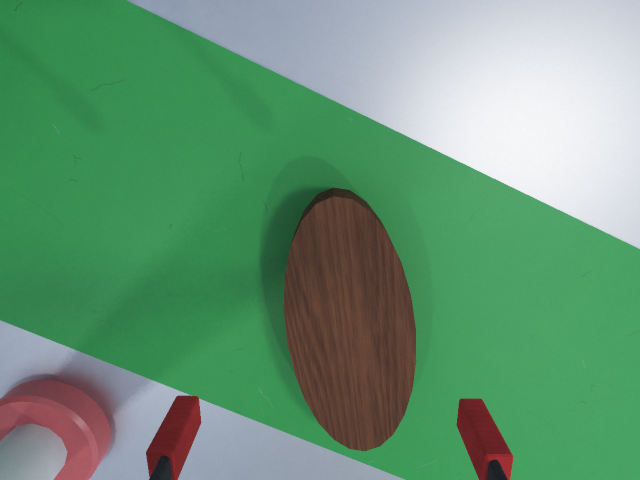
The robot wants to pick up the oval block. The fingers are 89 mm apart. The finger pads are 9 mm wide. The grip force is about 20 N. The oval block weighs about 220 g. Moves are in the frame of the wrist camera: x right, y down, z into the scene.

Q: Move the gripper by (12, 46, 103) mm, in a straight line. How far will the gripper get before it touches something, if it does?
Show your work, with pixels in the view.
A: Path of the gripper's tip: (328, 411) to (345, 418)
Height above the table: 148 mm to 62 mm
Nothing is in the way.
Answer: All the way
